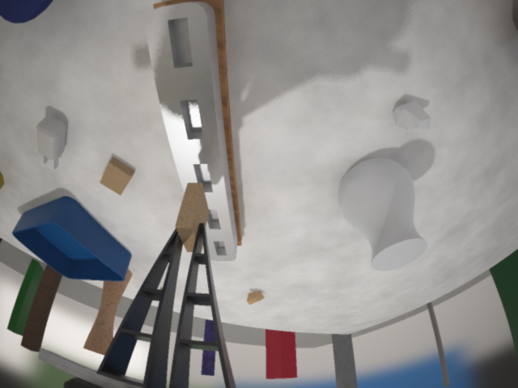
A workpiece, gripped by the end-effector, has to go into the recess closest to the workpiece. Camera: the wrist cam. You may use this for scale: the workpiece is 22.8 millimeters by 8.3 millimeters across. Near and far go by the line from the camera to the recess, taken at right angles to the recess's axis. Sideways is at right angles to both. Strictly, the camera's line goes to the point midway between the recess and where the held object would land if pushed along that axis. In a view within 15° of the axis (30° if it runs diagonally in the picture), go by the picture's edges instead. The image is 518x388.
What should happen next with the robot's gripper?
It's lined up and straight, so push it straight in.
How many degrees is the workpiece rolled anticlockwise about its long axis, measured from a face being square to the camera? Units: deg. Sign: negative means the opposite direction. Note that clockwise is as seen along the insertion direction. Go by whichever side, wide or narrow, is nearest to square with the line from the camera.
20
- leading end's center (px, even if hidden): [198, 196]
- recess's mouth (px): [203, 178]
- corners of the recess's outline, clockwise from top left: [193, 164], [207, 163], [213, 192], [199, 192]
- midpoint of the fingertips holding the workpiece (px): [192, 225]
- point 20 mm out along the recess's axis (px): [197, 202]
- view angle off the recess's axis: 44°
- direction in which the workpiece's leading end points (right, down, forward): [0.00, -0.73, 0.69]
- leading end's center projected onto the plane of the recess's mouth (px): [203, 178]
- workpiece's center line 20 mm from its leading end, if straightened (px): [192, 224]
